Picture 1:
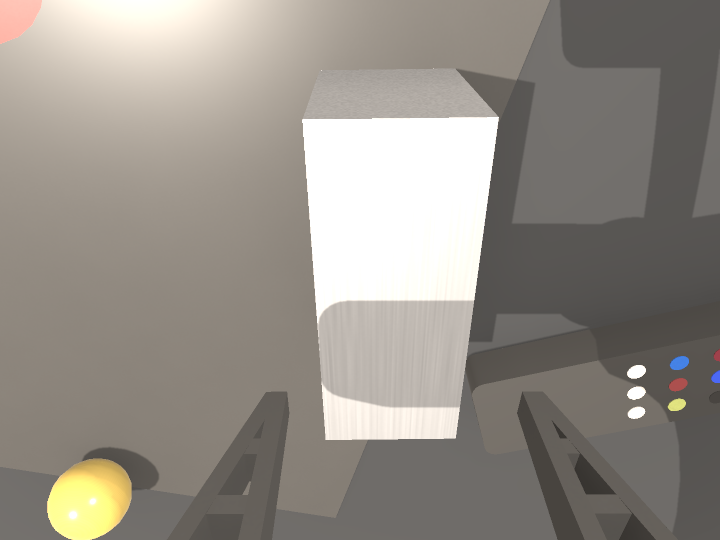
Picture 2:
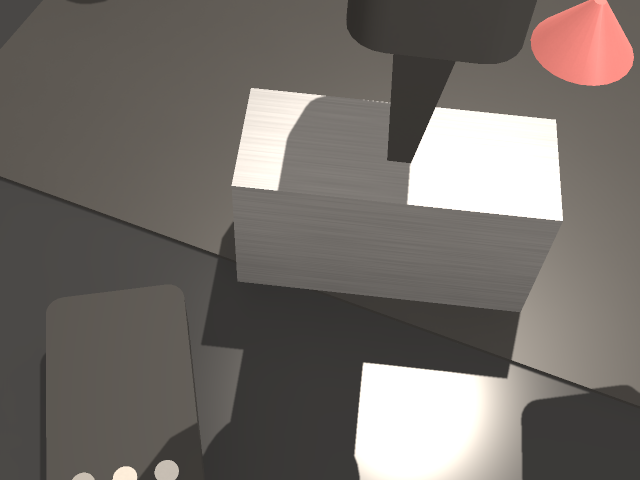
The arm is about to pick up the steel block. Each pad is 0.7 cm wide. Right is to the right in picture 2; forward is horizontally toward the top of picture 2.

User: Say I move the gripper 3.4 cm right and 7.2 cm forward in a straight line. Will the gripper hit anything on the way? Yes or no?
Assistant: No
